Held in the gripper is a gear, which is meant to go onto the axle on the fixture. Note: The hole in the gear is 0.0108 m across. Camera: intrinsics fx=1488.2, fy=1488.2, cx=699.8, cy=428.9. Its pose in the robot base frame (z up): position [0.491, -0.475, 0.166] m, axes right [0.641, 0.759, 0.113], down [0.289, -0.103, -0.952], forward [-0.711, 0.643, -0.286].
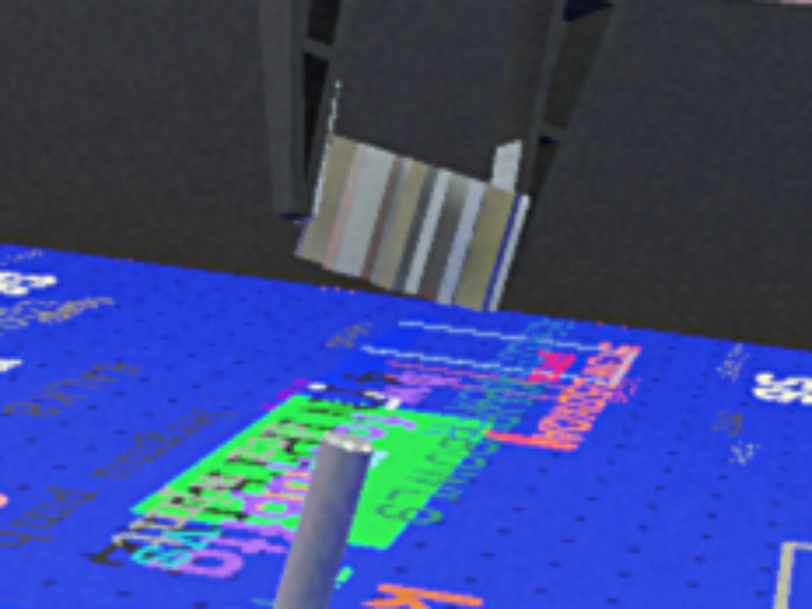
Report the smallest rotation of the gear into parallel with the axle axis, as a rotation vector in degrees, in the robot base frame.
[0, 0, 0]
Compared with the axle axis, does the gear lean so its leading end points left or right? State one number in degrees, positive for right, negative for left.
0
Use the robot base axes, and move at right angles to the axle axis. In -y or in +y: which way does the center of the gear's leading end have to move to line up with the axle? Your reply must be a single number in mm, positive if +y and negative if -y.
0
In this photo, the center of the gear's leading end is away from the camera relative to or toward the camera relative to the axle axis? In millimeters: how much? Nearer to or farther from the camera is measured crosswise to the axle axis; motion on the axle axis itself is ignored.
Unclear from this view: probably between 4 mm toward and 12 mm away. I'd look again from closer, or from another side.
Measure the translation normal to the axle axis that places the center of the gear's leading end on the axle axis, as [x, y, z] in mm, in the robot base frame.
[0.0, -0.1, 0.0]
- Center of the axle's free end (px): [350, 438]
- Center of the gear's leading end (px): [396, 282]
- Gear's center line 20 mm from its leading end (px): [425, 180]
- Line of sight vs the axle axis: 79°
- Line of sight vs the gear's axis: 85°
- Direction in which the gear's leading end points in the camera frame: [-0.30, 0.95, 0.11]
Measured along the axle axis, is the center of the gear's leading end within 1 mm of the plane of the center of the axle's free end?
No
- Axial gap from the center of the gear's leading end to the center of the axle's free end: 31 mm
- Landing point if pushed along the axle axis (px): [350, 438]
